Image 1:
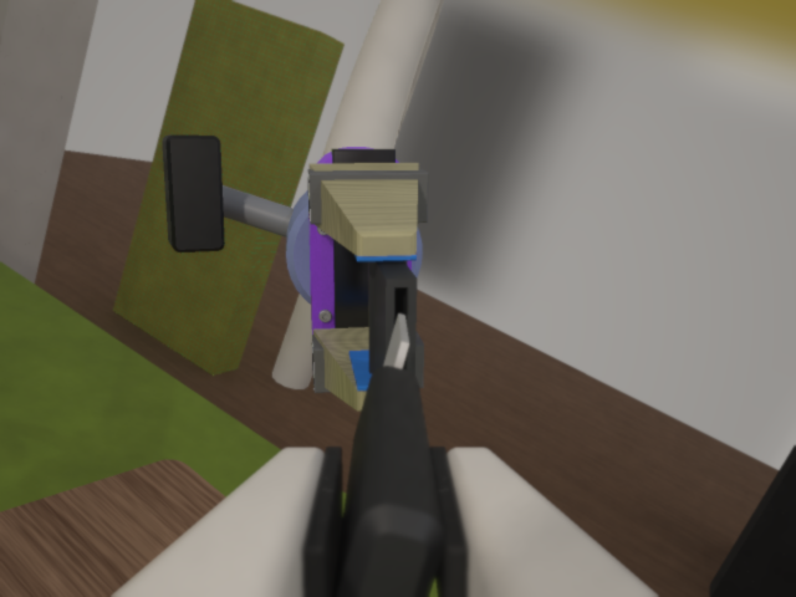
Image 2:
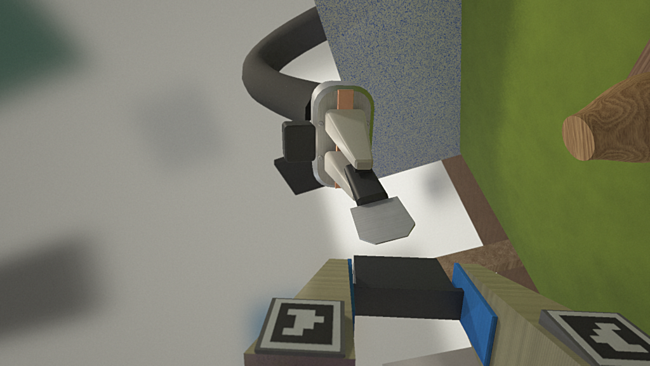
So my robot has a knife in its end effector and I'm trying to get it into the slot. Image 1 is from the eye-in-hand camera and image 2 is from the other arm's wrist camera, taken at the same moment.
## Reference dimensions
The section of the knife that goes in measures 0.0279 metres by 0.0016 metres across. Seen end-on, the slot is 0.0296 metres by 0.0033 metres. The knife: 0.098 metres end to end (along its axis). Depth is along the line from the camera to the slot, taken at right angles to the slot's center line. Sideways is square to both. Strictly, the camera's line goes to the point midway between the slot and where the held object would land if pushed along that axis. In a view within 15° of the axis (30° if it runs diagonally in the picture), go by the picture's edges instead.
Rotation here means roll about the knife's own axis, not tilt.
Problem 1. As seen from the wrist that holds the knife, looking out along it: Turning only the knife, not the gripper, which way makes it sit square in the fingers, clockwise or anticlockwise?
anticlockwise
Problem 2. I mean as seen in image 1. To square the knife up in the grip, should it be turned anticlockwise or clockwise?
anticlockwise
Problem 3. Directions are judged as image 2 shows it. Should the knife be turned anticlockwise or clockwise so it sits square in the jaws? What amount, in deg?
clockwise, 15°
